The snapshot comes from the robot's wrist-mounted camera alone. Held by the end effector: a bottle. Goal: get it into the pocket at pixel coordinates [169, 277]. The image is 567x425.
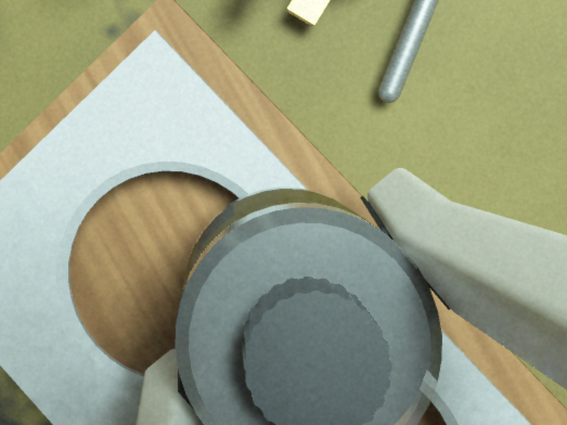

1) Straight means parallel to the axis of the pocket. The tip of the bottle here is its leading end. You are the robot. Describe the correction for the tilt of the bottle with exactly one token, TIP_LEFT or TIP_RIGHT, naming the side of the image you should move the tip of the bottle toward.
TIP_RIGHT
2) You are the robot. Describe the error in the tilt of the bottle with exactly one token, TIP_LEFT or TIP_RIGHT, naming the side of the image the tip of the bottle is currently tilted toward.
TIP_LEFT
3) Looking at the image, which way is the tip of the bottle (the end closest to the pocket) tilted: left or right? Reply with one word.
left
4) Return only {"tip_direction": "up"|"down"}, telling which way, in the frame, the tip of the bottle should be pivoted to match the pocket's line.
{"tip_direction": "up"}
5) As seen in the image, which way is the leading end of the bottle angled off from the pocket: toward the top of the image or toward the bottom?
bottom
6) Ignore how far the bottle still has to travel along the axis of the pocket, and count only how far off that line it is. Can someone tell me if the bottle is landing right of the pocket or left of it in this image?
It's landing right of it.
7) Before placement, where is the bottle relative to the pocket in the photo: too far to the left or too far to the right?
It's too far to the right.
